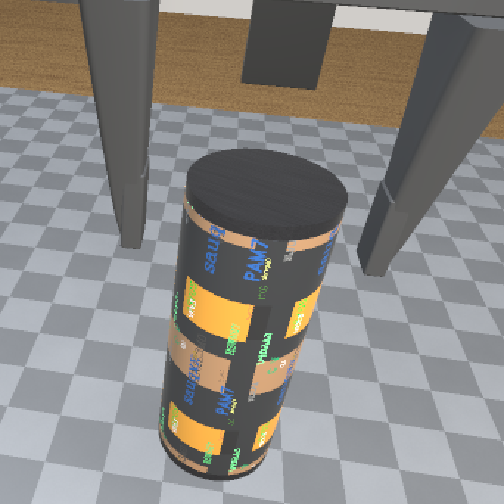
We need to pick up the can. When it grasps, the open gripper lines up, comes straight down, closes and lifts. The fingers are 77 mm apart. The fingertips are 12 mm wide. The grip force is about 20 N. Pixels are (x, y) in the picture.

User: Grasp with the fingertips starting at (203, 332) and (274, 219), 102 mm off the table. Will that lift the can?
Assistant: Yes
